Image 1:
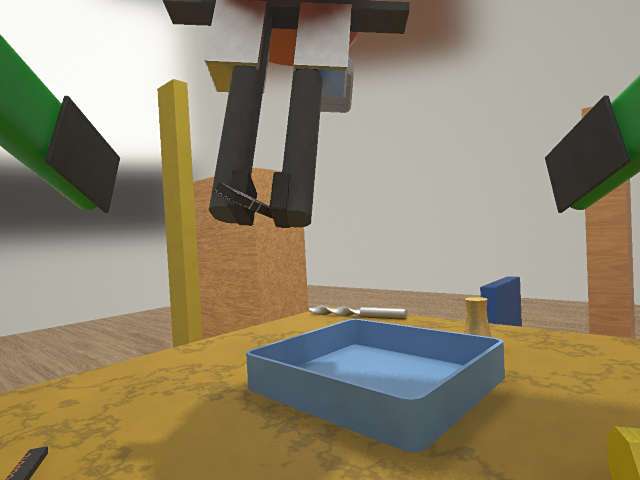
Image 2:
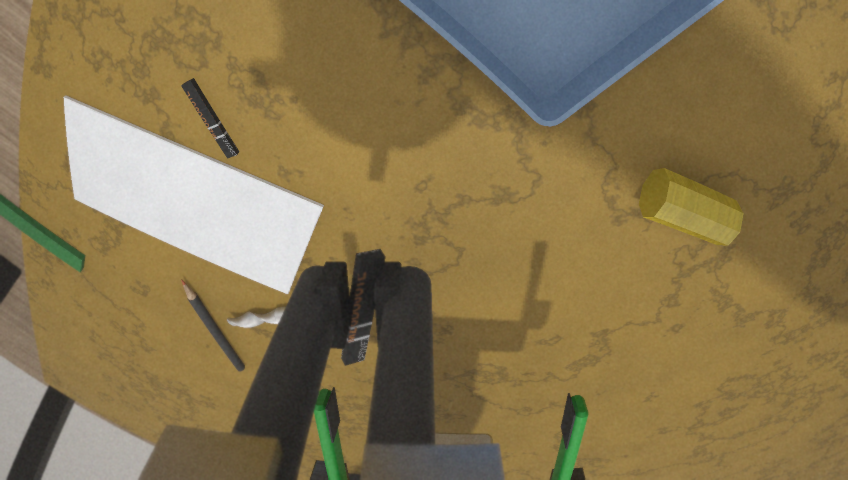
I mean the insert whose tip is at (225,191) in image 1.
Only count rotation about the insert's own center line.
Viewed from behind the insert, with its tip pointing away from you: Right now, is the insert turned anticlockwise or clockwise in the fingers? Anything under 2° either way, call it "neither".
Anticlockwise
